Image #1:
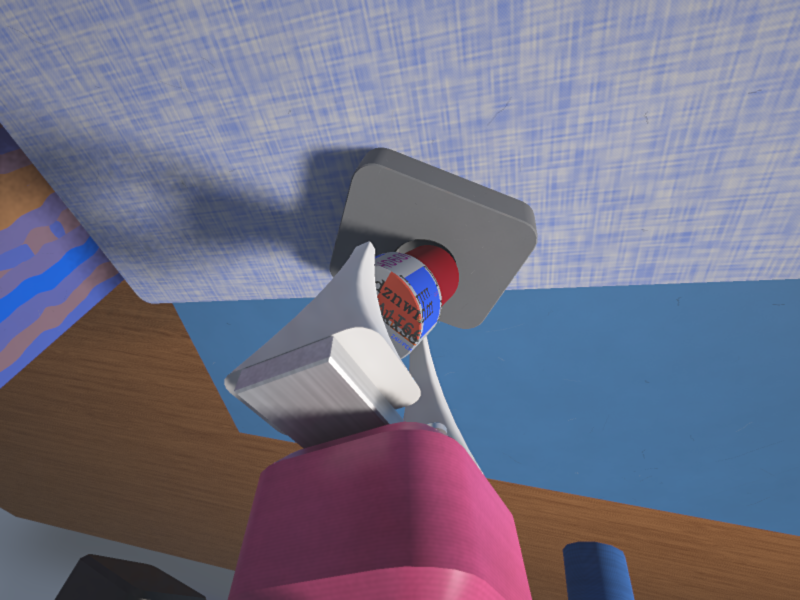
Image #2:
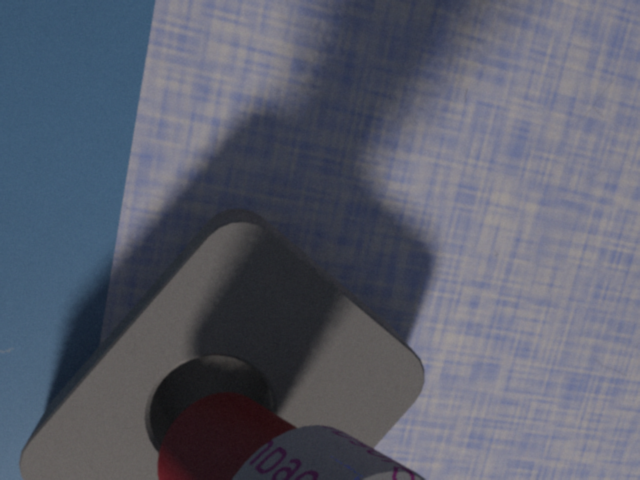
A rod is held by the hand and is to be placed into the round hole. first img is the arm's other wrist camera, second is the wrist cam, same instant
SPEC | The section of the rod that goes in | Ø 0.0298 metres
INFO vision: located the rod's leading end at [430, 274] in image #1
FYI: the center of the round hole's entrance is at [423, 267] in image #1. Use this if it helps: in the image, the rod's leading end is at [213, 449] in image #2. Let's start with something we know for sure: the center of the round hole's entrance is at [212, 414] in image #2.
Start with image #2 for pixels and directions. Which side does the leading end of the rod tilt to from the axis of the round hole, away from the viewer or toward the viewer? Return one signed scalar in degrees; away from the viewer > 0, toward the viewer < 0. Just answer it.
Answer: 7
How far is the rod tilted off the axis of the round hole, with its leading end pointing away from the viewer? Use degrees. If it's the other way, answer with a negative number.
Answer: 7
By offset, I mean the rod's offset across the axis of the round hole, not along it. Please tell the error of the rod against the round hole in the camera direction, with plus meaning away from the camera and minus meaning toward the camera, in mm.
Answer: +5.1 mm
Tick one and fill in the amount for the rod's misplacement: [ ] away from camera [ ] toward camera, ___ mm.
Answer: Away from camera, 5.1 mm
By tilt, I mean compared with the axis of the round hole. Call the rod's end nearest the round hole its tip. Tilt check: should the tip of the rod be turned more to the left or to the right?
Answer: right
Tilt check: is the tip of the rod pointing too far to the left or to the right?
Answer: left
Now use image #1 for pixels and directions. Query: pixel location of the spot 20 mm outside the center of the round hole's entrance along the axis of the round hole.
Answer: [417, 292]
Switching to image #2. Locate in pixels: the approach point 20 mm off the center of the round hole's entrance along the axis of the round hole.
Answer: [212, 458]
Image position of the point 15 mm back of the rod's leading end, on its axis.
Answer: [241, 473]
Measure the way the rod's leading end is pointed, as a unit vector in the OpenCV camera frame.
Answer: [-0.57, -0.06, 0.82]
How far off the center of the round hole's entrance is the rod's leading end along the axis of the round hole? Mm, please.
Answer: 7.9 mm
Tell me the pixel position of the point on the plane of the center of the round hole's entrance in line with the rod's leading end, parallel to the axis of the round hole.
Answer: [213, 432]
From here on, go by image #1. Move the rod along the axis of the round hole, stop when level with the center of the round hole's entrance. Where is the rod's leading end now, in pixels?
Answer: [432, 265]
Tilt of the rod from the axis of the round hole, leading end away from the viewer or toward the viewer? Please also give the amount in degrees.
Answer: away, 19°
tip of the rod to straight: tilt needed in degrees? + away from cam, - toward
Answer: -19°
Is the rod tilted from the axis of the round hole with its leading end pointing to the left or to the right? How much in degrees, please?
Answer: right, 17°
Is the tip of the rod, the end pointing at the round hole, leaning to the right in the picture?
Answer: Yes
